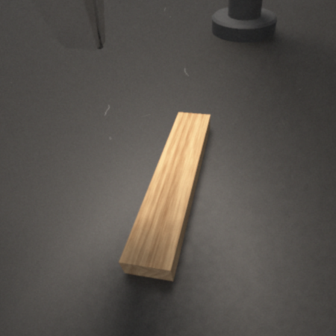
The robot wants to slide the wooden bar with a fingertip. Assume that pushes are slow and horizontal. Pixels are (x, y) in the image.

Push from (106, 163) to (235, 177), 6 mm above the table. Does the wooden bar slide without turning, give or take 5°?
No
